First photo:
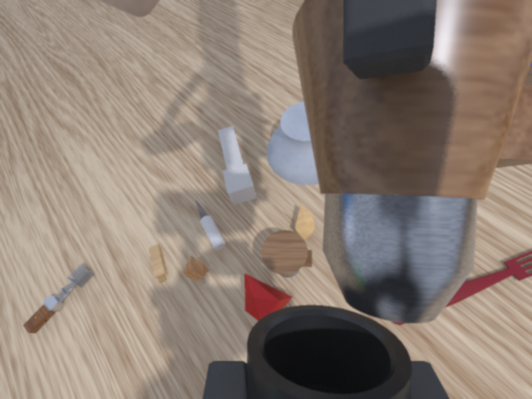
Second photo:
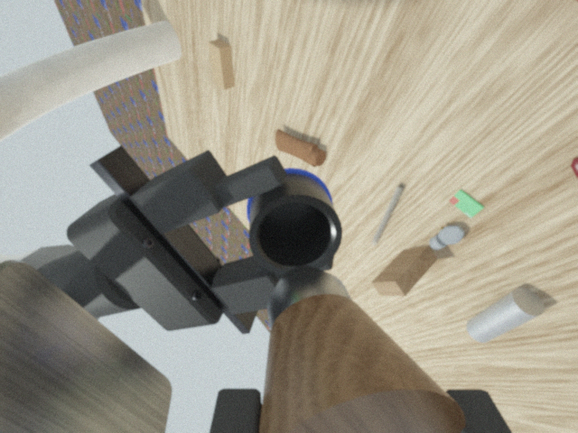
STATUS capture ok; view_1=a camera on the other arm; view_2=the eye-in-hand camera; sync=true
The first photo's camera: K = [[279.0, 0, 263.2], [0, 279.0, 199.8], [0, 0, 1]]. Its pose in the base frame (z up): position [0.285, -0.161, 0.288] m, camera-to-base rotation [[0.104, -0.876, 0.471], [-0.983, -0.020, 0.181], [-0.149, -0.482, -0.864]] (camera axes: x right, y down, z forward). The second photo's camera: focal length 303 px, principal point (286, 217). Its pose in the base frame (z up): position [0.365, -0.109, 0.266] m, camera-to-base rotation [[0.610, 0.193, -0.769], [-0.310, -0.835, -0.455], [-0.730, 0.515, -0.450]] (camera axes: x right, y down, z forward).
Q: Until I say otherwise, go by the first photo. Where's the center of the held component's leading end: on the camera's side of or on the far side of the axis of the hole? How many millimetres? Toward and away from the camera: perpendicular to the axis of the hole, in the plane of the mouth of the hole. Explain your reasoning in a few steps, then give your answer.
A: The first photo: tip at (388, 304), hole at (324, 341)
The second photo: tip at (301, 285), hole at (296, 238)
Let g be the gap along the axis, d the offset away from the first photo's camera, and s the offset to the right in the first photo
s ≈ 11.9 mm
In the first photo it looks 7.9 mm out along the axis: 0.84 g + 0.53 d - 0.06 s = 7.9
In the second photo it looks -1.6 mm across the axis (right is positive): 1.0 d - 0.03 s = -1.6
Solving: g = 11.0 mm, d = -1.2 mm
=> 1.2 mm to the camera's side

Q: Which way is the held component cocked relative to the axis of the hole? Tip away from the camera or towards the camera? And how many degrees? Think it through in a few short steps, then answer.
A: If it were straight, the held component would be seen about 66° from end-on
It's seen about 71° from end-on
Its back end leans 71 - 66 = 5° away from the camera, so its tip points towards the camera
=> 5 deg towards

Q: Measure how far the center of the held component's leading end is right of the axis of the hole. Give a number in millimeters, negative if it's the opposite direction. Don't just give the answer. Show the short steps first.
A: Tip at (388, 304), hole at (324, 341)
Gap along the axis ≈ 11.0 mm
Pushed straight in, it lands at (385, 357)
Its miss has a component of 62.3 px right
Scale that way ≈ 5.25 px/mm
Offset = 62.3 / 5.25 = 11.9 mm
=> 11.9
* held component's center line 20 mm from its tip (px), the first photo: (393, 199)
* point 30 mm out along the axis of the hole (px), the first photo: (327, 201)
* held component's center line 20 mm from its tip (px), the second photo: (317, 331)
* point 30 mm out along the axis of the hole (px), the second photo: (308, 296)
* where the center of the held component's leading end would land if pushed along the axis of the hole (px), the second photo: (297, 265)
